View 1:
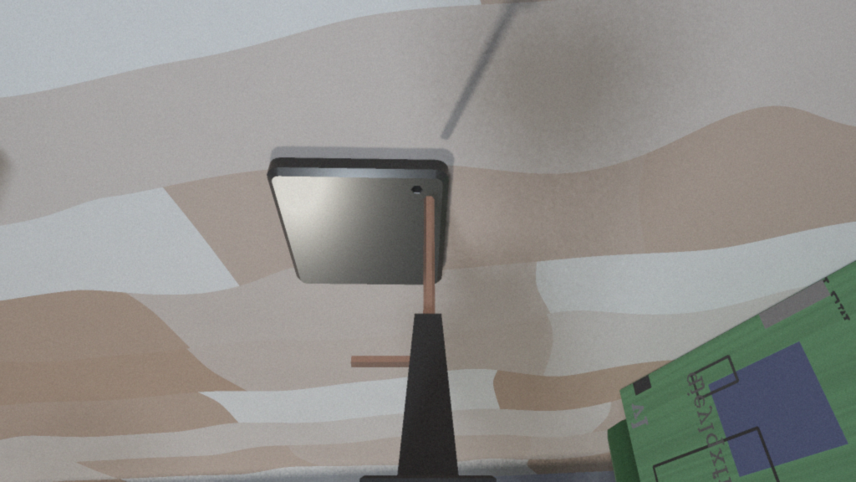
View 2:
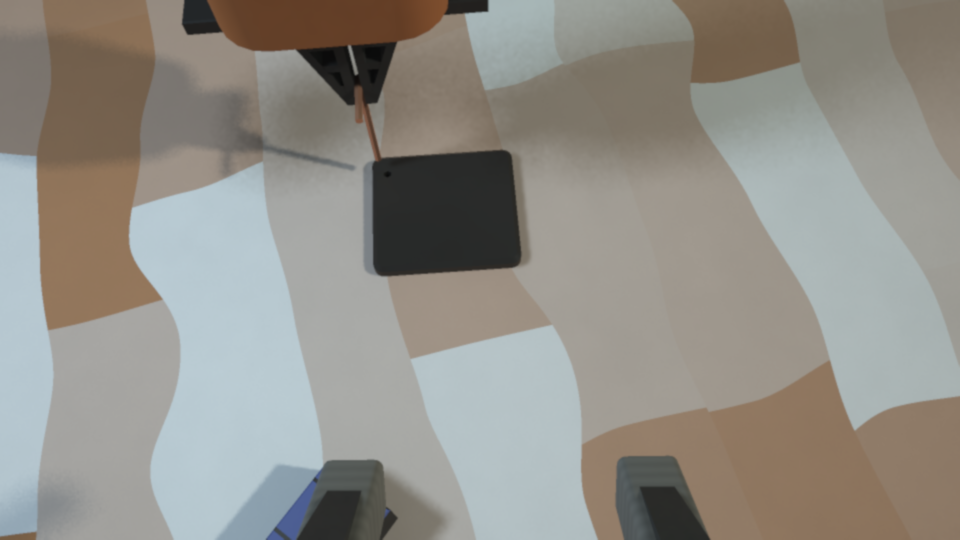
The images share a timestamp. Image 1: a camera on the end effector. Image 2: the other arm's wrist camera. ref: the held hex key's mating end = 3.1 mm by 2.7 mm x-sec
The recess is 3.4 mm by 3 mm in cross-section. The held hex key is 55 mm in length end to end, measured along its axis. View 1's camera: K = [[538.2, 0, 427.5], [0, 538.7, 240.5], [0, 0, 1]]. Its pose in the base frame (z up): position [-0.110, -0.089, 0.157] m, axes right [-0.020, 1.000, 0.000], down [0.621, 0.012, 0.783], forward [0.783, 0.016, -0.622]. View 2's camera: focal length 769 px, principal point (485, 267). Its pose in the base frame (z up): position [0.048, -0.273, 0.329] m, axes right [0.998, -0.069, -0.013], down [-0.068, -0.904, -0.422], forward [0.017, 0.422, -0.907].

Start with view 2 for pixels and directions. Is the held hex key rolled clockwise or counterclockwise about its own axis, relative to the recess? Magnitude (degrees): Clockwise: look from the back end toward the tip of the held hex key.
Hard to tell from this view: somewhere between 19° clockwise and 15° counterclockwise. A closer look or another angle would help.
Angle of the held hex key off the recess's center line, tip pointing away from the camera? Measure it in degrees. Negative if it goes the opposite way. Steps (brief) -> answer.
Tip at (378, 158)
50 mm back along its center line: (359, 86)
If it were straight, that would be at (359, 86)
The difference has a component of 0.0 px closer to the camera
At about 2.12 px/mm, that's 0.0 / 2.12 = 0.0 mm
Its back end leans asin(0.0 / 50) = 0° that way
Answer: 0
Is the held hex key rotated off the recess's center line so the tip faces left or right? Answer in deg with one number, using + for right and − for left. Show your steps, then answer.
Tip at (378, 158)
50 mm back along its center line: (359, 86)
If it were straight, that would be at (359, 86)
The difference has a component of 0.0 px left
At about 2.67 px/mm, that's 0.0 / 2.67 = 0.0 mm
Its back end leans asin(0.0 / 50) = 0° that way
Answer: 0
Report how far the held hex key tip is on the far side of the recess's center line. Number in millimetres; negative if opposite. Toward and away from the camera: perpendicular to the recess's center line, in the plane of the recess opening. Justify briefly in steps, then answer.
View 2: tip at (378, 158), recess at (387, 173)
View 1: tip at (428, 198), recess at (416, 189)
Let g be the gap along the axis, d the offset away from view 2's camera, and s the offset to the right in view 2
s ≈ -2.3 mm
In view 2 it looks 7.1 mm out along the axis: 0.54 g + 0.84 d + 0.01 s = 7.1
In view 1 it looks 2.6 mm out along the axis: 0.72 g - 0.14 d + 0.68 s = 2.6
Solving: g = 6.6 mm, d = 4.2 mm
Answer: 4.2
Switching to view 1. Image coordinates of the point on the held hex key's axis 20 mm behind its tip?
(429, 251)
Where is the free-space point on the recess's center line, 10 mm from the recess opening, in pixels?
(416, 213)
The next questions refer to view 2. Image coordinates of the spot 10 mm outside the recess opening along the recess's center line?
(384, 161)
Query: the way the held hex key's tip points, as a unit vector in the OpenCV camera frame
[0.01, 0.42, 0.91]
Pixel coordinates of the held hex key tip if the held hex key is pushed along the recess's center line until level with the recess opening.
(380, 167)
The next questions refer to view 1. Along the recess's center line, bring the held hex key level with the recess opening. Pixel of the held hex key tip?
(428, 183)
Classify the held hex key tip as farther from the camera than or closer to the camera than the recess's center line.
closer
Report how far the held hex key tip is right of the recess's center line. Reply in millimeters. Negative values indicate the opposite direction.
3.8
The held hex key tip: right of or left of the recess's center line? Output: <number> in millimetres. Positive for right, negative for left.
3.8
